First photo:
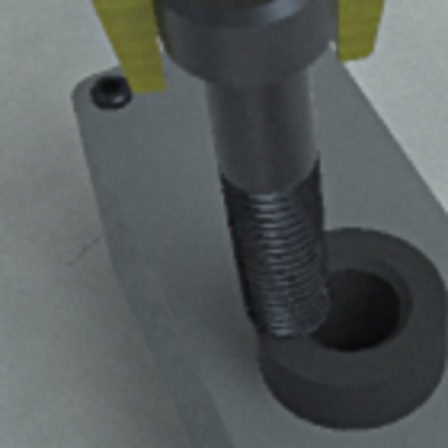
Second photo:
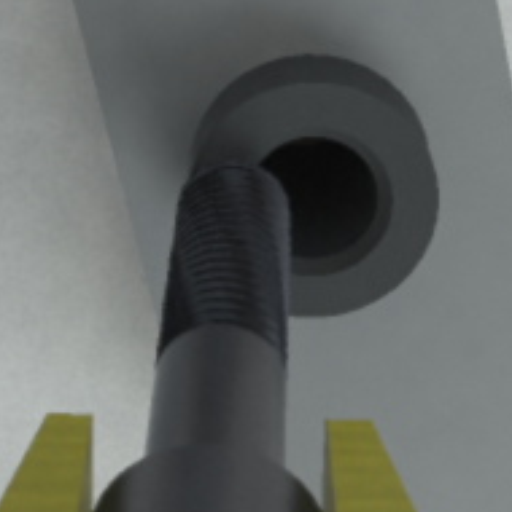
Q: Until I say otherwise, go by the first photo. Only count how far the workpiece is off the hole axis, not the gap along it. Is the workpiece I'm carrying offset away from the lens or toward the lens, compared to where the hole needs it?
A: It's offset toward the lens.
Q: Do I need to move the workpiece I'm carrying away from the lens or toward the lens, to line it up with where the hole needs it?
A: I need to move it away from the lens.
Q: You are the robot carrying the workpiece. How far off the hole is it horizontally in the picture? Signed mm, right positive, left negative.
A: -7 mm
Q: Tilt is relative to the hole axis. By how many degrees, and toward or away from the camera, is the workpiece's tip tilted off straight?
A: 7 degrees, away from the camera.
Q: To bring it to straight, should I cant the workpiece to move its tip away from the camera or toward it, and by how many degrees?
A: Tip toward the camera, 7°
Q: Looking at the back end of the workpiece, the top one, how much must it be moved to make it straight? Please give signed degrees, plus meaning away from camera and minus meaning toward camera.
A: +7°
